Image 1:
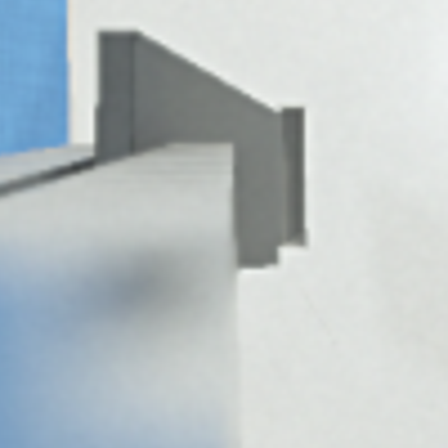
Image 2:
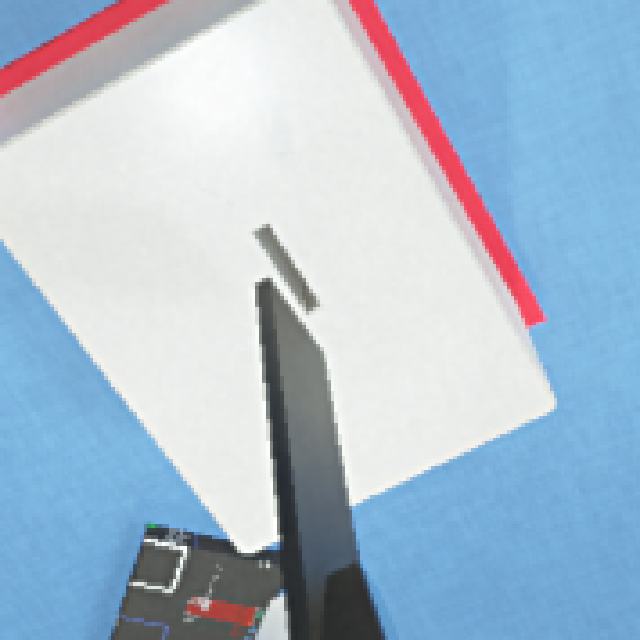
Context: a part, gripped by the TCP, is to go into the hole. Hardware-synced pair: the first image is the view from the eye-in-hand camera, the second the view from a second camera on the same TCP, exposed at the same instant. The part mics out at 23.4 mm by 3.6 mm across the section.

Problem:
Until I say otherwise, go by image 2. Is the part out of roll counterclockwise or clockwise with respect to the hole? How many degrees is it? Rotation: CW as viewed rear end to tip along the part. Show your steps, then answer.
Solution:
Across its tip, its midline runs from (282, 322) to (298, 314)
Matched to the hole, that would run from (282, 322) to (298, 314)
So it's rolled about 0°
Answer: 0 degrees
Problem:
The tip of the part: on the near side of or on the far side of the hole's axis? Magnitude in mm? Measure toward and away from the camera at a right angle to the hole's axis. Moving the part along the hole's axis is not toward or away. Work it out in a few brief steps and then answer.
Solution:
Tip at (290, 318), hole at (287, 270)
Gap along the axis ≈ 20.2 mm
Pushed straight in, it lands at (287, 270)
Its miss has a component of 0.3 px to the near side
Scale that way ≈ 4.01 px/mm
Offset = 0.3 / 4.01 = 0.1 mm
Answer: near side, 0.1 mm
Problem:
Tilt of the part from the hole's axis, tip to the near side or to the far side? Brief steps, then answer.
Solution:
Tip at (290, 318)
50 mm back along its center line: (315, 506)
If it were straight, that would be at (299, 478)
The difference has a component of 30.7 px to the far side
At about 4.86 px/mm, that's 30.7 / 4.86 = 6.3 mm
Its rear end leans asin(6.3 / 50) = 7° that way, so its tip points to the near side
Answer: near side
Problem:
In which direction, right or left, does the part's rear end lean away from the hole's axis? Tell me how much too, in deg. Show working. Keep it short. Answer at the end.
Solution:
Tip at (290, 318)
50 mm back along its center line: (315, 506)
If it were straight, that would be at (299, 478)
The difference has a component of 15.1 px right
At about 6.07 px/mm, that's 15.1 / 6.07 = 2.5 mm
Its rear end leans asin(2.5 / 50) = 3° that way, so its tip points left
Answer: right, 3 degrees
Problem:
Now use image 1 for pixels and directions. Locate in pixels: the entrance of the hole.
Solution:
(292, 178)
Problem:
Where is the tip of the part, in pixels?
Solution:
(270, 190)
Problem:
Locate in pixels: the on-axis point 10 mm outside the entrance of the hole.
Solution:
(281, 183)
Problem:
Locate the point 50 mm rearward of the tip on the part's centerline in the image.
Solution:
(198, 173)
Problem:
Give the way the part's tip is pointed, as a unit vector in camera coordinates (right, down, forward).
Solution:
[-0.01, 0.07, 1.00]
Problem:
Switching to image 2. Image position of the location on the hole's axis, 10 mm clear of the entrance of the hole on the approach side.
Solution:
(288, 293)
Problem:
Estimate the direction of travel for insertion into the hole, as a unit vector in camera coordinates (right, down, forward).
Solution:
[-0.06, -0.41, 0.91]
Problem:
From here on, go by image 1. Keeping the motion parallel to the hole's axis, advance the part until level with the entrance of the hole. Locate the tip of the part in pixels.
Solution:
(291, 178)
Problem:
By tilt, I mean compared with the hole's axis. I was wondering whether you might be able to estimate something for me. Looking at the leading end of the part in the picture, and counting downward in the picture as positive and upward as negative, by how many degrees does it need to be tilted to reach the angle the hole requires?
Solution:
-8°
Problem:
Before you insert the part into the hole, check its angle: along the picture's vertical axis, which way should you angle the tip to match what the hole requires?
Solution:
Up
